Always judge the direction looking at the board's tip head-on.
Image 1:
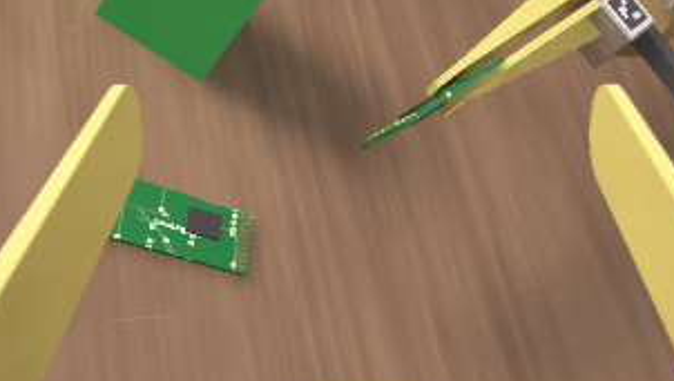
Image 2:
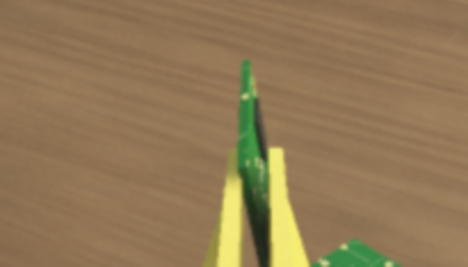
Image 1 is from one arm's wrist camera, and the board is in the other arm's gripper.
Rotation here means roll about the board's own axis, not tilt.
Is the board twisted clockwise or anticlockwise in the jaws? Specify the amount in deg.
10° clockwise
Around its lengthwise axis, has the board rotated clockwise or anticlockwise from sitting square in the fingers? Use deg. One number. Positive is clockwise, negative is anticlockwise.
10
